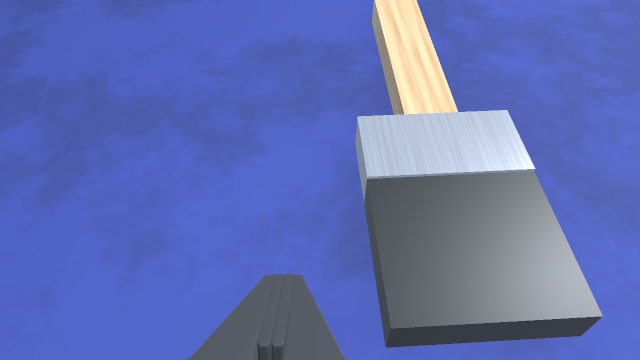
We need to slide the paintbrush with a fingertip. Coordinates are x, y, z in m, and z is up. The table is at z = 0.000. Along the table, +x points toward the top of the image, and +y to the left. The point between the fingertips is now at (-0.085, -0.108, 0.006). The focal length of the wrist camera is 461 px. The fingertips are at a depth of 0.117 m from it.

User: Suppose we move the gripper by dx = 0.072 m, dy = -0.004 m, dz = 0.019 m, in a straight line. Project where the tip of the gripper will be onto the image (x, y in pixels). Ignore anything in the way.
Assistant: (302, 65)

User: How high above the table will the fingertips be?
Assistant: 0.025 m

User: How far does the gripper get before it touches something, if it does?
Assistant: All the way
